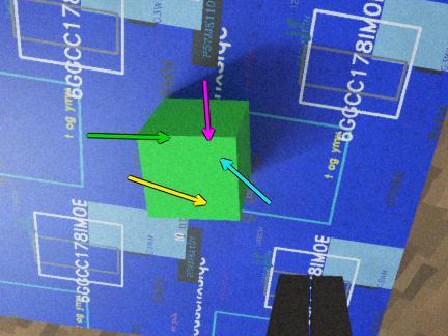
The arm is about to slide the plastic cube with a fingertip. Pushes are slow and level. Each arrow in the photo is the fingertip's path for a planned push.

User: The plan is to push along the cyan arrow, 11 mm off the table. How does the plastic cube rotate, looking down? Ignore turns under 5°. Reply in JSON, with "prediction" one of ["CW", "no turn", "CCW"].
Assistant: {"prediction": "no turn"}
